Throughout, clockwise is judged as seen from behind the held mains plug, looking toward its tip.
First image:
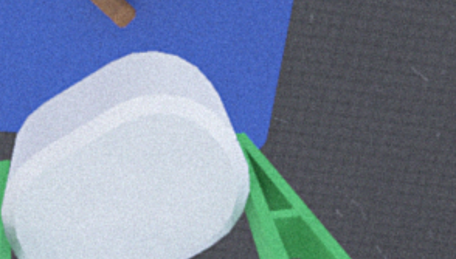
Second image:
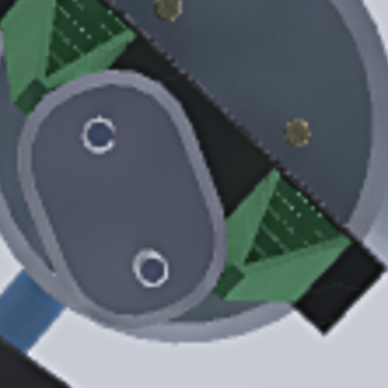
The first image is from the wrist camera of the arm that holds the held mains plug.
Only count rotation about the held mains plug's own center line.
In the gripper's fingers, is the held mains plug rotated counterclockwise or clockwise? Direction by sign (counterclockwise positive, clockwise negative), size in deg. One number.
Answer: 26
